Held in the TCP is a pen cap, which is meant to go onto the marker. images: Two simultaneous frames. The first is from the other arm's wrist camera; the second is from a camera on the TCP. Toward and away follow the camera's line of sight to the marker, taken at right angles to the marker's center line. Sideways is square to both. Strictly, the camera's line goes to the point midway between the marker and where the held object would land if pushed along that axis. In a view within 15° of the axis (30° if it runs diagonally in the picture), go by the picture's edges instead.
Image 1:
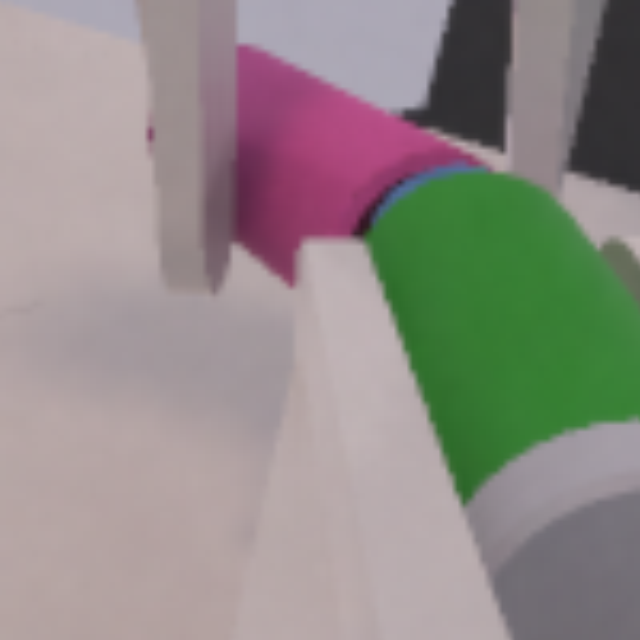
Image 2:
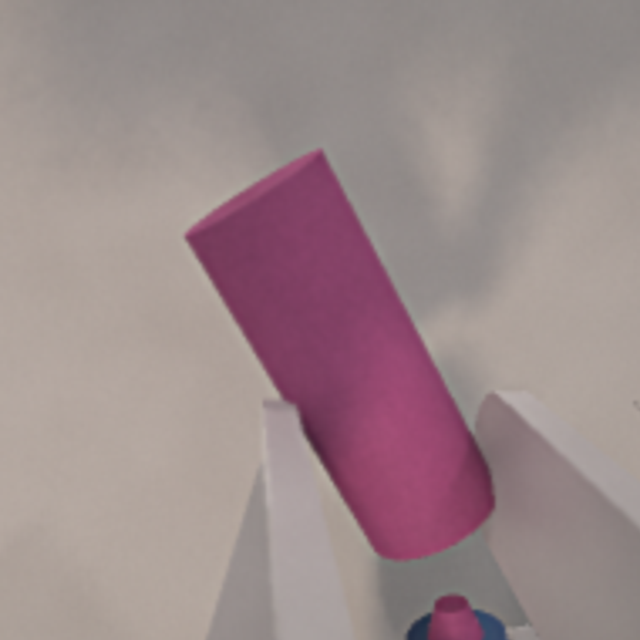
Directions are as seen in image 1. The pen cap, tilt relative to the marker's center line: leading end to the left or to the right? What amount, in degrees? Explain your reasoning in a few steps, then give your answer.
Leading end at (426, 256)
30 mm back along its center line: (288, 166)
If it were straight, that would be at (385, 160)
The difference has a component of 90.3 px to the left
At about 10.23 px/mm, that's 90.3 / 10.23 = 8.8 mm
Its tail end leans asin(8.8 / 30) = 17° that way, so its leading end points to the right
Final answer: 17° right
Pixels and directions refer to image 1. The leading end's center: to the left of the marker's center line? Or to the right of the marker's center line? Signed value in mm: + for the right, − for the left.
-2.1
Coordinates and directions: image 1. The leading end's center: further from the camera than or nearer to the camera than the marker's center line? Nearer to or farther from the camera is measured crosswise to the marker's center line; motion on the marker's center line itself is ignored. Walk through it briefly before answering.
Image 1: leading end at (426, 256), marker at (444, 229)
Image 2: leading end at (434, 516), marker at (451, 603)
Let g be the gap along the axis, d the offset away from image 1's camera, and s the offset to the right in image 1
s ≈ -2.1 mm
In image 1 it looks -1.3 mm out along the axis: 0.33 g - 0.94 d - 0.02 s = -1.3
In image 2 it looks 11.3 mm out along the axis: 0.84 g + 0.52 d - 0.15 s = 11.3
Solving: g = 10.0 mm, d = 4.9 mm
Final answer: further
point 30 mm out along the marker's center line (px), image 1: (397, 131)
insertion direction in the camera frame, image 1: [0.00, 0.39, -0.92]
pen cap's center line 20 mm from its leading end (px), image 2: (362, 389)
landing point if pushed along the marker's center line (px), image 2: (443, 582)
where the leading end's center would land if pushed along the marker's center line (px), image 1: (444, 297)
